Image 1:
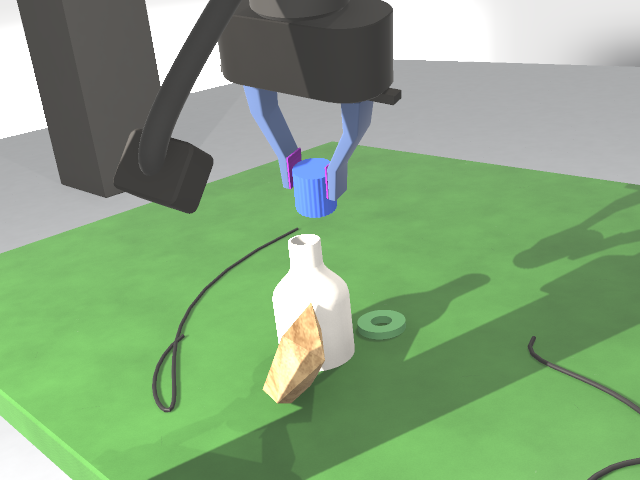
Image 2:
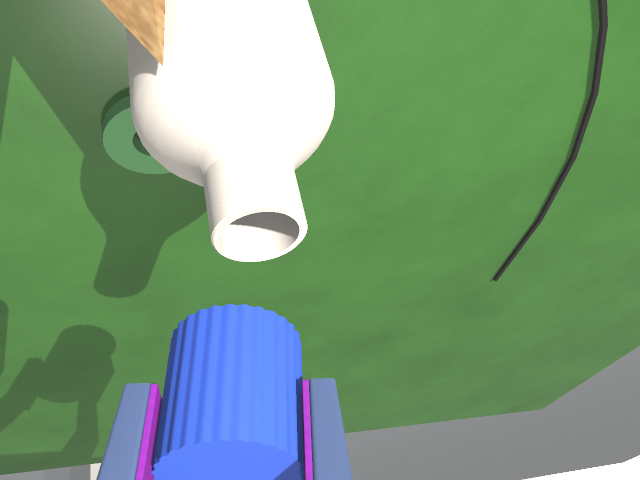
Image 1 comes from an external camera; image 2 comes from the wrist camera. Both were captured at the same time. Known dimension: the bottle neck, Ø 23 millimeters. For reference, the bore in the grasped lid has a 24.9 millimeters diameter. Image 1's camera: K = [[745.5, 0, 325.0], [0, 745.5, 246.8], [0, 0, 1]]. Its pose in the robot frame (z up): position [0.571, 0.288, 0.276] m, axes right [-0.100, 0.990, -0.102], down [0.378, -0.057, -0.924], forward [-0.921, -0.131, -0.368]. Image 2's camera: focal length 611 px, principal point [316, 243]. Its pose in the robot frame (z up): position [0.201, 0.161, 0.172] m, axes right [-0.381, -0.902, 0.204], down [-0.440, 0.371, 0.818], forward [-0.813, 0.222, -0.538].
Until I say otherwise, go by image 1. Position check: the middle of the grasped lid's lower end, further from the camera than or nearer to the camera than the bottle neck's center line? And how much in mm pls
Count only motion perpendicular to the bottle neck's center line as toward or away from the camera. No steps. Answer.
0.4 mm further
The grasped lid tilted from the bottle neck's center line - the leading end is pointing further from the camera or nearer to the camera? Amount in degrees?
14° further
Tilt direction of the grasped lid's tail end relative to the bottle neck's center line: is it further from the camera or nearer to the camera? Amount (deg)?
14° nearer
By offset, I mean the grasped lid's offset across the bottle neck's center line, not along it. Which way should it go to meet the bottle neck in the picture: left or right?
Left
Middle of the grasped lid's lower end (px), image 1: [316, 206]
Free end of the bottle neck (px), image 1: [304, 239]
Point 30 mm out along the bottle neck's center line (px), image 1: [299, 199]
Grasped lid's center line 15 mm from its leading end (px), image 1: [315, 187]
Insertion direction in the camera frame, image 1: [0.10, 0.92, 0.37]
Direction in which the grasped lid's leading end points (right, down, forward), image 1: [0.06, 0.81, 0.59]
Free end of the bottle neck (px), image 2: [260, 236]
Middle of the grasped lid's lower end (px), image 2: [236, 344]
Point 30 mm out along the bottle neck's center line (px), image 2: [282, 352]
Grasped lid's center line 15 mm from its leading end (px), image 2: [233, 405]
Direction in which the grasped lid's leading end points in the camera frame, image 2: [-0.05, -0.71, 0.70]
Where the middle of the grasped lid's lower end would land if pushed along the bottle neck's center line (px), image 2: [224, 257]
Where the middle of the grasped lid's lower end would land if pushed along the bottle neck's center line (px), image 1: [320, 237]
